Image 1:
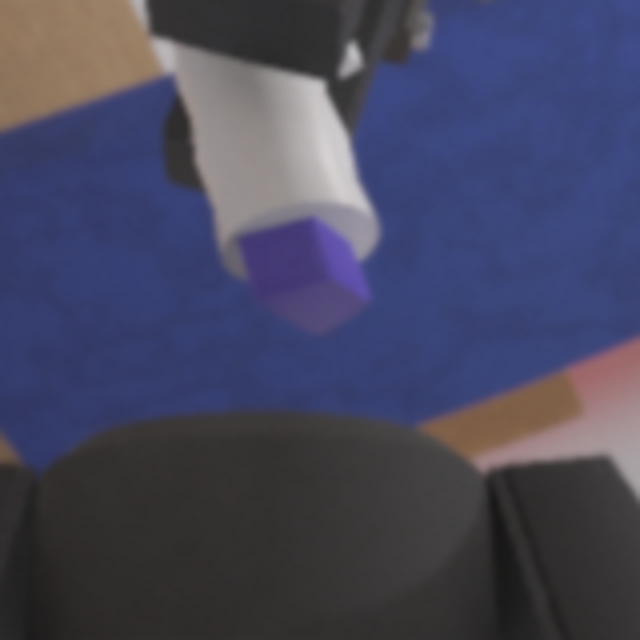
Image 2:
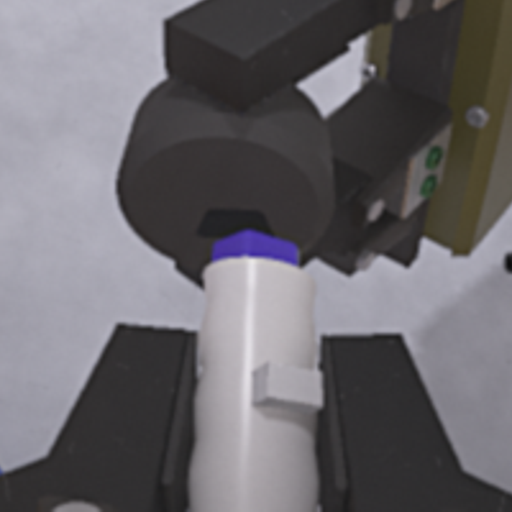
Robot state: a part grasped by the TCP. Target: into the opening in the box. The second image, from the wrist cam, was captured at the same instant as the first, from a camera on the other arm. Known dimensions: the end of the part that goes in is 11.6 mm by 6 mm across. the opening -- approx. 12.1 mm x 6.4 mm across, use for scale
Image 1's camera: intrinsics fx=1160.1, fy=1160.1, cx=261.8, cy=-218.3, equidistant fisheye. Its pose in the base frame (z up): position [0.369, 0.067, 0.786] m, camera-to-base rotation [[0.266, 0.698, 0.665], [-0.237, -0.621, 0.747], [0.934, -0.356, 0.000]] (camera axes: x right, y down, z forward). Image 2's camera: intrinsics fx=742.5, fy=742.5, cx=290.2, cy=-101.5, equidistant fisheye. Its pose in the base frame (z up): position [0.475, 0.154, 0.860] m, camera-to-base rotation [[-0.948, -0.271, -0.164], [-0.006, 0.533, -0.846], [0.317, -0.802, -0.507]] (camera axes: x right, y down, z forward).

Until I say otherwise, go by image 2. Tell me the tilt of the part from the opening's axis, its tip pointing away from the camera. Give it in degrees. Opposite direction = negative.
-14
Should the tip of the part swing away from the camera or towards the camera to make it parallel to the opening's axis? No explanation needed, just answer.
away
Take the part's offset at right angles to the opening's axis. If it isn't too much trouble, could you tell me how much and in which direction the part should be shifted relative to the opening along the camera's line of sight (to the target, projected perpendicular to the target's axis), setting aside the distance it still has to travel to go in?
7.0 mm away from the camera
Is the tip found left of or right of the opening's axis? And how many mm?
3.9 mm right
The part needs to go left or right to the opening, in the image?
Left
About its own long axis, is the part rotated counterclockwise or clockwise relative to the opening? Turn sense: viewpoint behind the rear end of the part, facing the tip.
clockwise
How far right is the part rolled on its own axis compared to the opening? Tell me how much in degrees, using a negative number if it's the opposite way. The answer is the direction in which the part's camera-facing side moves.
28
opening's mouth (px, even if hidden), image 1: [227, 461]
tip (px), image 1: [320, 305]
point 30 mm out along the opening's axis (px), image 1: [233, 133]
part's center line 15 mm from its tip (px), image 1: [271, 147]
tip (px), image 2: [262, 246]
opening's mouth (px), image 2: [235, 224]
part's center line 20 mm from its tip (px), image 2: [257, 385]
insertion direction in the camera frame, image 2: [-0.01, -0.32, 0.95]
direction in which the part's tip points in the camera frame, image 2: [0.00, -0.54, 0.84]
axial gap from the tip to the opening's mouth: 11.4 mm
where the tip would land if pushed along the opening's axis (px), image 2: [263, 191]
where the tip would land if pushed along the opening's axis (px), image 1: [324, 445]
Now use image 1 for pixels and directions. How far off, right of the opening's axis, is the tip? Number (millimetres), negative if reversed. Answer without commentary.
7.0
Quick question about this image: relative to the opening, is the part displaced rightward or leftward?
It's displaced rightward.
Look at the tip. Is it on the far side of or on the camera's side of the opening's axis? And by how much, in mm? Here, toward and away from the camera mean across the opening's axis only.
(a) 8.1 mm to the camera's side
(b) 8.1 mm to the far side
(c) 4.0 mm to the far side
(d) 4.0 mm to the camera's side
d
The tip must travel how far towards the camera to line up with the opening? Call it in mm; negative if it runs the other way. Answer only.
-4.0
